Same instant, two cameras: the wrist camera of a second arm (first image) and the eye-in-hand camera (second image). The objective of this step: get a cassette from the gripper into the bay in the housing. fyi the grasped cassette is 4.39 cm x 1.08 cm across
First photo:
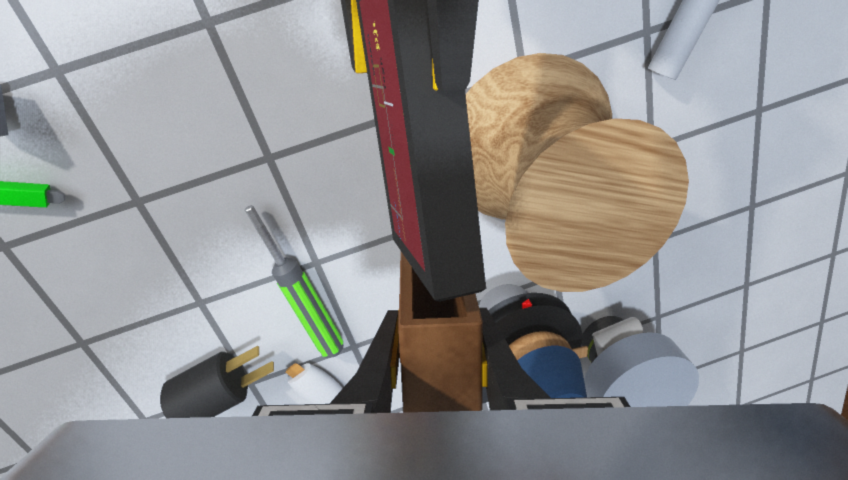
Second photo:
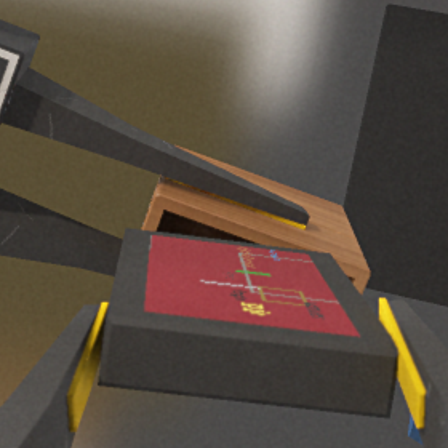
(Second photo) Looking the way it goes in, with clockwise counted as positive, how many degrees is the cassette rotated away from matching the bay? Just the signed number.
-12
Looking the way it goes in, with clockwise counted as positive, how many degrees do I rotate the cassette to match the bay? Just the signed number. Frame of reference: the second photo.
+12
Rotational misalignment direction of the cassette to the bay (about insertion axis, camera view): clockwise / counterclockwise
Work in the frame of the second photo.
counterclockwise
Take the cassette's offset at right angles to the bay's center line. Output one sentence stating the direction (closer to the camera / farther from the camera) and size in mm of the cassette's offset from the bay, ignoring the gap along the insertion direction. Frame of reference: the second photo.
The cassette is 3 mm closer to the camera.
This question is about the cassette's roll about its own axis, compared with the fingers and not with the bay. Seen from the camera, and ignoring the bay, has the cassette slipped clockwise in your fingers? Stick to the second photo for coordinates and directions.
Yes
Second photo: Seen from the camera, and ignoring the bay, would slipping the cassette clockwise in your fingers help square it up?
No
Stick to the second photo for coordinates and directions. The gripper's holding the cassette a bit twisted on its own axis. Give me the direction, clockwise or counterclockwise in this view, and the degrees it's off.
Clockwise, 9°
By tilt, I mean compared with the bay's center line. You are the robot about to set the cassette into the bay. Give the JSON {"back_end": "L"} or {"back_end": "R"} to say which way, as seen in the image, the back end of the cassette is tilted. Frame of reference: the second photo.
{"back_end": "R"}
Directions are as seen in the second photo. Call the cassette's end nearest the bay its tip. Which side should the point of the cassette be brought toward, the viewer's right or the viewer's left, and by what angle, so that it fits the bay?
The viewer's right, 4°
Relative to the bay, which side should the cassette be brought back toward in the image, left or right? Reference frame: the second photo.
Right
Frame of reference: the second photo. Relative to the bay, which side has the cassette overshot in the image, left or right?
Left
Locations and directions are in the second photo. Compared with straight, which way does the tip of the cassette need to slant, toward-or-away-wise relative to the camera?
Toward the camera
